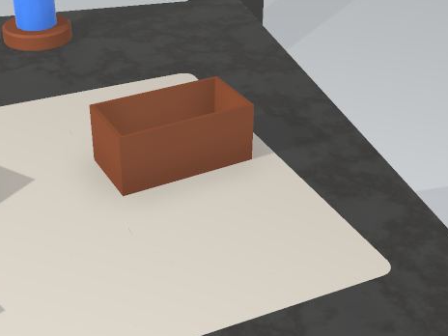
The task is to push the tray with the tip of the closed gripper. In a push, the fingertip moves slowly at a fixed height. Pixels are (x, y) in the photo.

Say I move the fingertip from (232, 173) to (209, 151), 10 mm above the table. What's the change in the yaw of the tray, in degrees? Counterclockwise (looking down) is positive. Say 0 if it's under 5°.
21
